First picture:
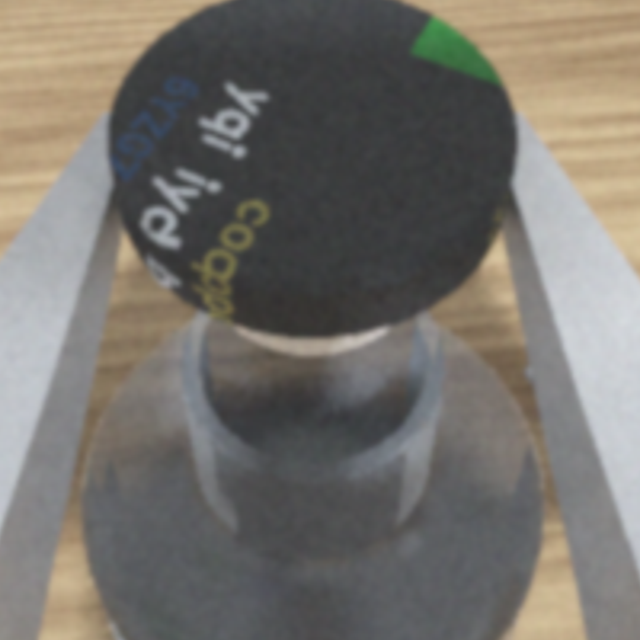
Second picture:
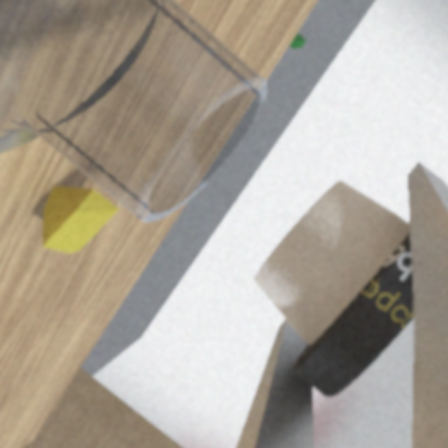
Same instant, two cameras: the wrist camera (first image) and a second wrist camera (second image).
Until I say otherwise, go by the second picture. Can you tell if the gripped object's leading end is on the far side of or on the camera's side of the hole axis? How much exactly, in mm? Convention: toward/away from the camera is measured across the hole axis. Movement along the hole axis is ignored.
0.0 mm
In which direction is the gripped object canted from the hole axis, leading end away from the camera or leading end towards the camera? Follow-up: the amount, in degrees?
0 degrees
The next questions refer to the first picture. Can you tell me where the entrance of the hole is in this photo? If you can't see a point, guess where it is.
(312, 356)
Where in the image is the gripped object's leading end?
(312, 260)
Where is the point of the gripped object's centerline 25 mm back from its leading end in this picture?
(312, 124)
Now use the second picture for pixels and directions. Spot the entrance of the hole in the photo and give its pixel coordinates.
(206, 152)
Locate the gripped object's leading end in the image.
(297, 230)
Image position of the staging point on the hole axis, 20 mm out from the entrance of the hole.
(286, 221)
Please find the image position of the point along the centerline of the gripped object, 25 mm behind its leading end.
(393, 312)
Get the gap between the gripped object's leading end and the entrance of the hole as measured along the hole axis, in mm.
22.8 mm
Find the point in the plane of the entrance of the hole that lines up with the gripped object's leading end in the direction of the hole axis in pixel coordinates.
(206, 152)
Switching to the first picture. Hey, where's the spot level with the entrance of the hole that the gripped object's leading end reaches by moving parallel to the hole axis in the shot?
(312, 356)
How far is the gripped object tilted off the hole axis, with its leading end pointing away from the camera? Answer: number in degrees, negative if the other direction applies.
0
